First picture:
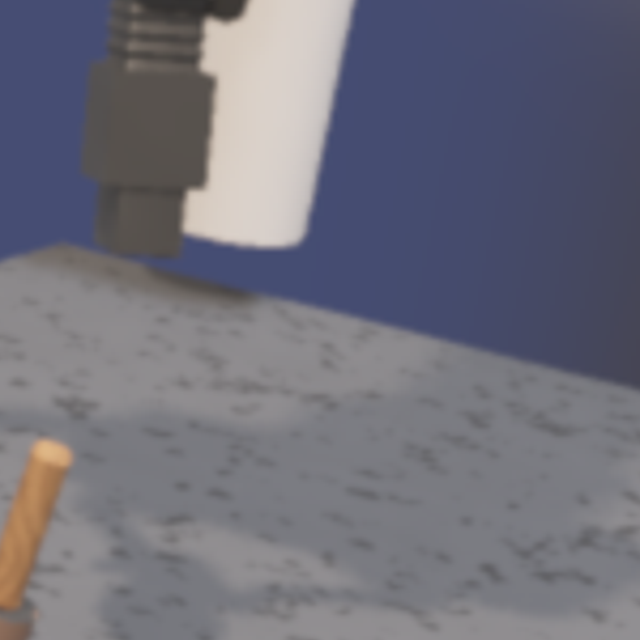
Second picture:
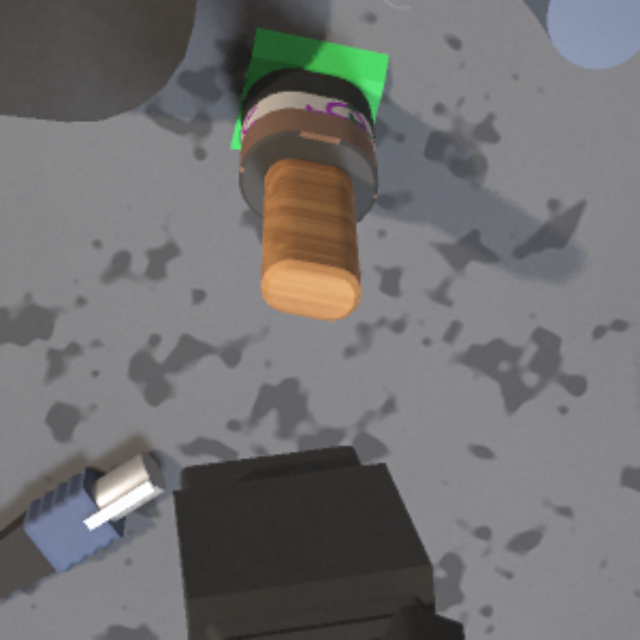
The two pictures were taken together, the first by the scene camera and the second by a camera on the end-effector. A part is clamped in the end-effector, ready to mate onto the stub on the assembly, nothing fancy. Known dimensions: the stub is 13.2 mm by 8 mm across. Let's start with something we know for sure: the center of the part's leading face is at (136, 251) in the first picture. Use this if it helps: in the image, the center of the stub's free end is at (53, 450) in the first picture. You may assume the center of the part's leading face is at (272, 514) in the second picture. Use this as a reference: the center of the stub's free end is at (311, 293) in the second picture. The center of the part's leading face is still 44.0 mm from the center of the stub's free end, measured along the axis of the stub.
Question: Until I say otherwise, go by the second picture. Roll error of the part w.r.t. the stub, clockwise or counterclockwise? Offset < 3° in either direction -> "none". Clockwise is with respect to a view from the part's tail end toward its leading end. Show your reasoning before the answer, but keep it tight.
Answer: Across its leading end, its midline runs from (184, 526) to (359, 502)
Matched to the stub, that would run from (186, 502) to (358, 526)
So it's rolled about 17° counterclockwise
=> counterclockwise
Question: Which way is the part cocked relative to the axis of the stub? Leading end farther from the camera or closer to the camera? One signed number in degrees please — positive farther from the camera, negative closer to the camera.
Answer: 13
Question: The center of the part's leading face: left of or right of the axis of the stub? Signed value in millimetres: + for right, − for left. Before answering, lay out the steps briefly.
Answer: Leading end at (272, 514), stub at (311, 293)
Gap along the axis ≈ 44.0 mm
Pushed straight on, it lands at (276, 303)
Its miss has a component of 35.5 px left
Scale that way ≈ 7.71 px/mm
Offset = 35.5 / 7.71 = 4.6 mm
=> -4.6
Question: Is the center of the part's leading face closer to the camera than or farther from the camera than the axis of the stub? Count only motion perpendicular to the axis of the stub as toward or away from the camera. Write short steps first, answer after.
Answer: The second picture: leading end at (272, 514), stub at (311, 293)
The first picture: leading end at (136, 251), stub at (53, 450)
Let g be the gap along the axis, d the offset away from the second picture's camera, and s the offset to the right in the second picture
s ≈ -4.6 mm
In the second picture it looks 22.9 mm out along the axis: 0.49 g + 0.87 d + 0.02 s = 22.9
In the first picture it looks 41.6 mm out along the axis: 0.97 g + 0.05 d + 0.25 s = 41.6
Solving: g = 44.0 mm, d = 1.7 mm
=> farther
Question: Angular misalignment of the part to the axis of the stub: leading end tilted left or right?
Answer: left
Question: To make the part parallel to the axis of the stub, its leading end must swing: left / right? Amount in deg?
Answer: 7° right
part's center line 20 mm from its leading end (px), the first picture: (145, 148)
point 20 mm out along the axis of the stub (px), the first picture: (85, 357)
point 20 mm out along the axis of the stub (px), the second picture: (313, 377)
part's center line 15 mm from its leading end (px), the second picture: (290, 579)
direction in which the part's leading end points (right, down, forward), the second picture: [-0.14, -0.17, 0.98]
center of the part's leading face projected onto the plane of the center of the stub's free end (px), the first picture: (63, 459)
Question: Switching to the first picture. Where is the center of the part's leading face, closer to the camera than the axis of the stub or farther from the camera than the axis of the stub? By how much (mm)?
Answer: 4.2 mm closer
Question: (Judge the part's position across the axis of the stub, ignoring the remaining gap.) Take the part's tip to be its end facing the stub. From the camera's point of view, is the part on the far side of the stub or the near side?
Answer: The near side
